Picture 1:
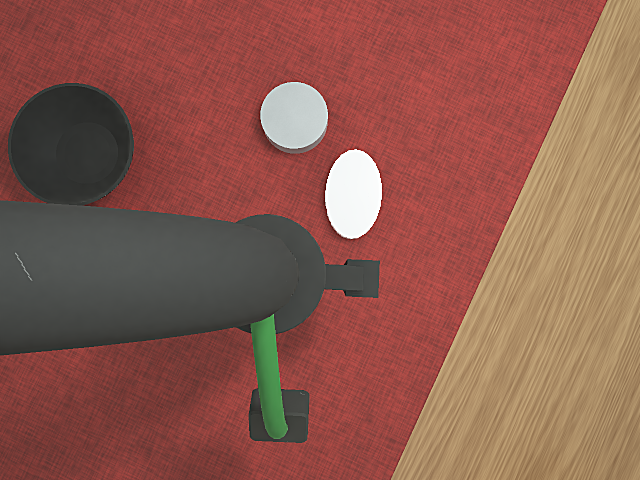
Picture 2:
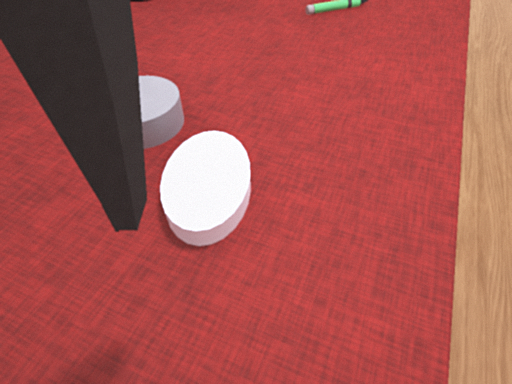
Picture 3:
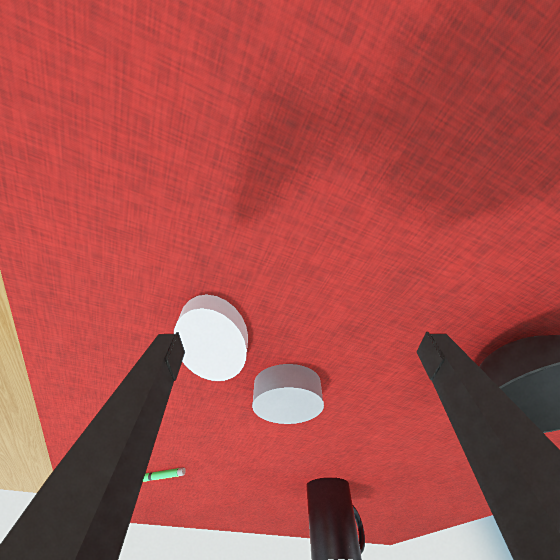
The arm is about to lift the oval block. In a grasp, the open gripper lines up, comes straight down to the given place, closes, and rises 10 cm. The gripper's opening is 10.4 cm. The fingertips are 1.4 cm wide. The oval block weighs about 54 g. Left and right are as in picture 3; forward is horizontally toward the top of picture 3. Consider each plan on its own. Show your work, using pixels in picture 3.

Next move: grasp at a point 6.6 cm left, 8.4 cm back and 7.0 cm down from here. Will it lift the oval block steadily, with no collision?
Open fingertips: [149, 341] and [274, 341]
Their height above the table: 0.7 cm
Way in: clear.
The fingers overlap it by 0.9 cm from their tips.
Width at the pads: 5.6 cm
Once gripped, the pads press on it head-on.
Weight: about 54 g
Center of mass: [212, 341], 0.0 cm horizontally from the middle of where it's gripped
The pads can hold that.
Answer: Yes.

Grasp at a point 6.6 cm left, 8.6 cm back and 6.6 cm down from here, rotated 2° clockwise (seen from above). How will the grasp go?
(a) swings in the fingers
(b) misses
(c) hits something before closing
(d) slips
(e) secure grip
Open fingertips: [146, 345] and [273, 348]
Their height above the table: 1.1 cm
Way in: clear.
The fingers overlap it by 0.4 cm from their tips.
Width at the pads: 5.6 cm
Once gripped, the pads press on it head-on.
Weight: about 54 g
Center of mass: [212, 341], 0.2 cm horizontally from the middle of where it's gripped
The pads can hold that.
Answer: e

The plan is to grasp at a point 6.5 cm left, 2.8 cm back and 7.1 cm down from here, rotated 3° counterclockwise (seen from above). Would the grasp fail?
Open fingertips: [129, 291] and [274, 285]
Their height above the table: 0.6 cm
Way in: clear.
Between the pads: nothing. They close 0.3 cm to the side of it.
Answer: Yes.

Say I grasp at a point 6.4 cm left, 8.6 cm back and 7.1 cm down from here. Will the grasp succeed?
Open fingertips: [152, 342] and [276, 342]
Their height above the table: 0.6 cm
Way in: clear.
The fingers overlap it by 0.9 cm from their tips.
Width at the pads: 5.6 cm
Once gripped, the pads press on it head-on.
Weight: about 54 g
Center of mass: [212, 341], 0.3 cm horizontally from the middle of where it's gripped
The pads can hold that.
Answer: Yes.

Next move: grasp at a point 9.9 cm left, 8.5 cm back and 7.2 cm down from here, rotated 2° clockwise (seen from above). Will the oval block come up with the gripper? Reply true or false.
Open fingertips: [109, 339] and [234, 342]
Their height above the table: 0.5 cm
Way in: a finger hits the oval block at [233, 346].
Answer: false
